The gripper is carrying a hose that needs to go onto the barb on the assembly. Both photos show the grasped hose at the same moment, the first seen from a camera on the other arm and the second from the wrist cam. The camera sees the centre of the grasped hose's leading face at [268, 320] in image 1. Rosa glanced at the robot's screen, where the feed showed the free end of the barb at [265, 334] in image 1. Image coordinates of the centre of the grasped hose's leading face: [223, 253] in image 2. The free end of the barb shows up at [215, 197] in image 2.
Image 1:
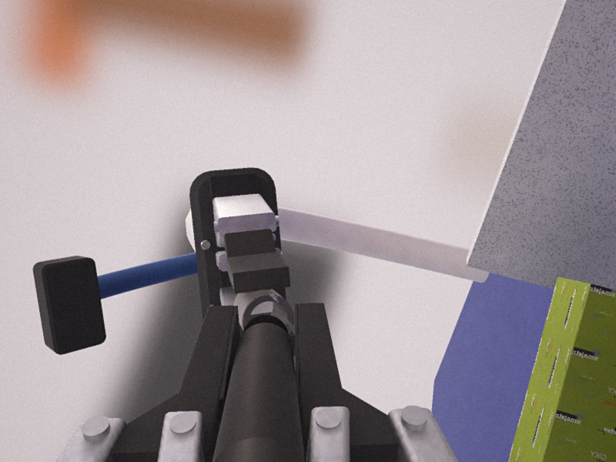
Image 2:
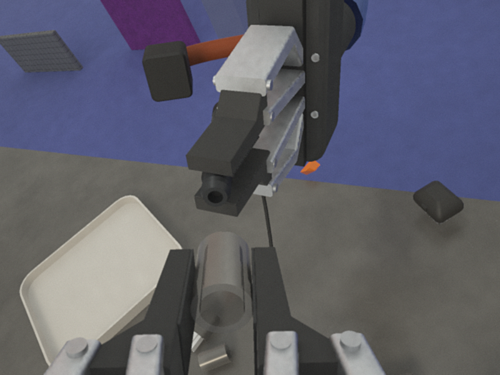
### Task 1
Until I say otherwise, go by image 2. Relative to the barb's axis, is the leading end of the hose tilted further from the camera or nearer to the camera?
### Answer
further
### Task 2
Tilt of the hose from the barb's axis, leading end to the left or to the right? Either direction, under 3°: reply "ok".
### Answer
ok
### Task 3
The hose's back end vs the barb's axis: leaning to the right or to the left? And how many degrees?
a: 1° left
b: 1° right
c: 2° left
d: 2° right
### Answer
d
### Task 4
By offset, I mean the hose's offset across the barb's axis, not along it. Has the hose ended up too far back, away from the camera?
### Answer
No
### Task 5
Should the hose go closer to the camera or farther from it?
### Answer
Farther
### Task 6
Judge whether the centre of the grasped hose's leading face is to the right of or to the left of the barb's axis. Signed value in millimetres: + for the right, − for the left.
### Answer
5
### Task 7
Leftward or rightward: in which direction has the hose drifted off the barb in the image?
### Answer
Rightward
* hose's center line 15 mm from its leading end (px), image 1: [261, 312]
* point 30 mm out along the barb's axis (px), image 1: [267, 306]
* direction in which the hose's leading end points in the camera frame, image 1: [0.24, 0.04, -0.97]
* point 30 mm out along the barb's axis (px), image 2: [208, 250]
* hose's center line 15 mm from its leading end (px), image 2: [222, 281]
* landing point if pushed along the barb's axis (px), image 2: [228, 196]
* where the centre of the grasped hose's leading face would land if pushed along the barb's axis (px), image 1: [267, 352]
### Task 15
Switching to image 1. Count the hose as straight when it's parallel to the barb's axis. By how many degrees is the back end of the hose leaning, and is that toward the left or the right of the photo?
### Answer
10°, toward the left.
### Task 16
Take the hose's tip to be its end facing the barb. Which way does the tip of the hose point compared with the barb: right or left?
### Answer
Right
